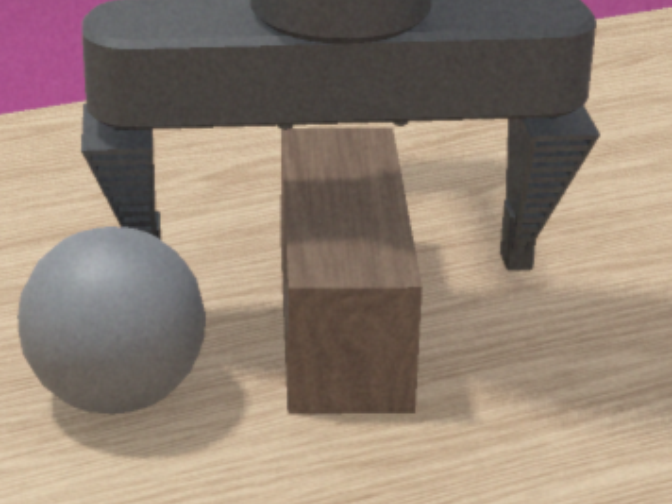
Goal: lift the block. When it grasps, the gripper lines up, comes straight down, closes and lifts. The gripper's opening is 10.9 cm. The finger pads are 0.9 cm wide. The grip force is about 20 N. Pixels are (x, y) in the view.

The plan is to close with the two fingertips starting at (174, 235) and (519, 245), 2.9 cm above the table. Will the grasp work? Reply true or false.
true
